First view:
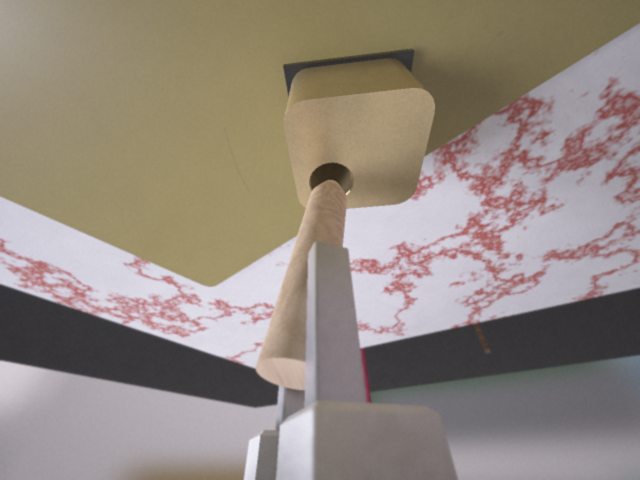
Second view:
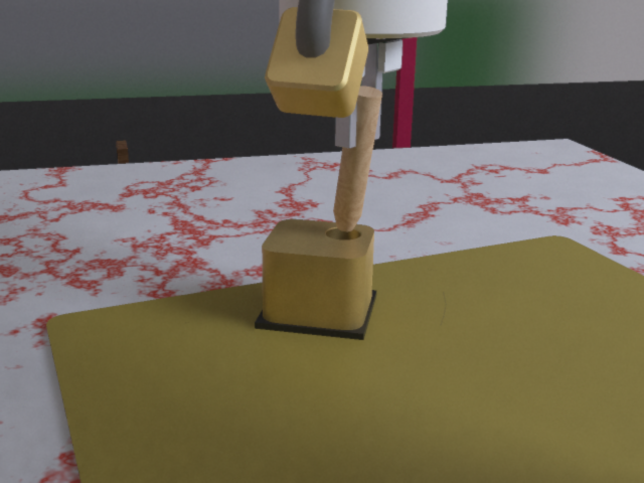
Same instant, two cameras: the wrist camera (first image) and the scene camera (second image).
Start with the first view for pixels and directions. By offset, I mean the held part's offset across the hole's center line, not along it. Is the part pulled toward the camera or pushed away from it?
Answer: pushed

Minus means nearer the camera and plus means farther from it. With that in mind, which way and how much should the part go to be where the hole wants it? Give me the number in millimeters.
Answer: -1 mm

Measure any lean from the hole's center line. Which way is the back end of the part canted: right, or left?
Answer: It's canted left.

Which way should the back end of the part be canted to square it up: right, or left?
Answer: It should be canted right.

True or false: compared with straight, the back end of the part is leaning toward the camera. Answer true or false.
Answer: true

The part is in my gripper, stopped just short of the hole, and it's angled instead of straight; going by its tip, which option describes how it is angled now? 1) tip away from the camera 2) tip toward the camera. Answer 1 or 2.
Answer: 1
